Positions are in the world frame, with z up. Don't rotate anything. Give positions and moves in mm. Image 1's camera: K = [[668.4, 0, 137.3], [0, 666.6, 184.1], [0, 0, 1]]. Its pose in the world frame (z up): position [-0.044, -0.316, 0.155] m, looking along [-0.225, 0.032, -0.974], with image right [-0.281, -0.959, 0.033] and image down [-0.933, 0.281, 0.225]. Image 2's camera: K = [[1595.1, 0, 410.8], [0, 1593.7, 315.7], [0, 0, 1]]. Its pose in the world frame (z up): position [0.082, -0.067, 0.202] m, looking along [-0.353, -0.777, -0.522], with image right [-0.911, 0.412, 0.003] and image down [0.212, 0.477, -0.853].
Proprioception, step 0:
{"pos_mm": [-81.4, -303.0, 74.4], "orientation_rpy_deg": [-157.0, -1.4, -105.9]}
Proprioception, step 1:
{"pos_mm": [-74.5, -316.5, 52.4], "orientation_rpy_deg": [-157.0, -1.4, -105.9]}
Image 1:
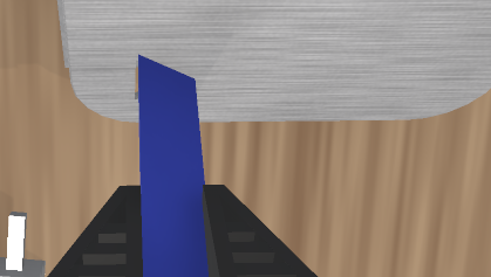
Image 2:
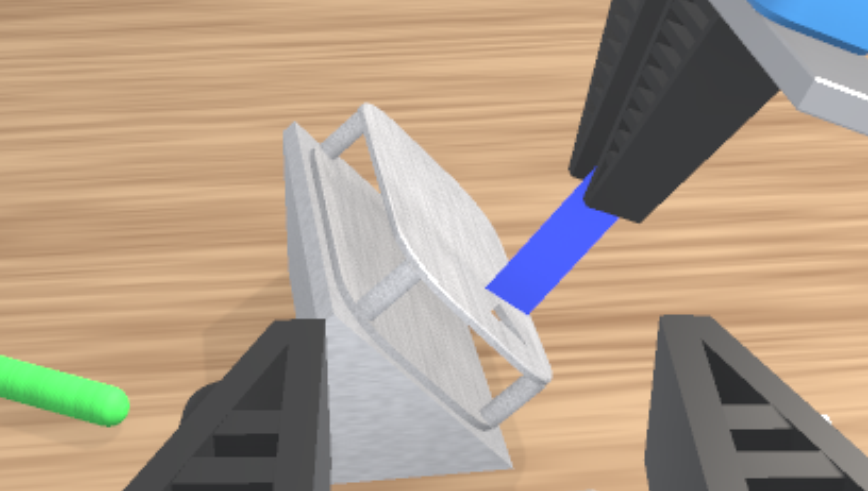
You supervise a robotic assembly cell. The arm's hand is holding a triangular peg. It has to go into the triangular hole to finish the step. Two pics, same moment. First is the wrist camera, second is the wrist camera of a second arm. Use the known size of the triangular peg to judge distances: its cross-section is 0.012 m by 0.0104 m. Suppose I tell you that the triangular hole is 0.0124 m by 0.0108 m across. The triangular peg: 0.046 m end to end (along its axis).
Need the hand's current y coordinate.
-316.5 mm

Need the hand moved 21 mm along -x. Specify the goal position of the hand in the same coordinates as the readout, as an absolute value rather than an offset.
[-95.5, -316.5, 52.4]

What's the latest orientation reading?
[-157.0, -1.4, -105.9]

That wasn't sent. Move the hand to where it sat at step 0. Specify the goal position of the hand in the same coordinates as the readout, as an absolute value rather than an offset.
[-81.4, -303.0, 74.4]
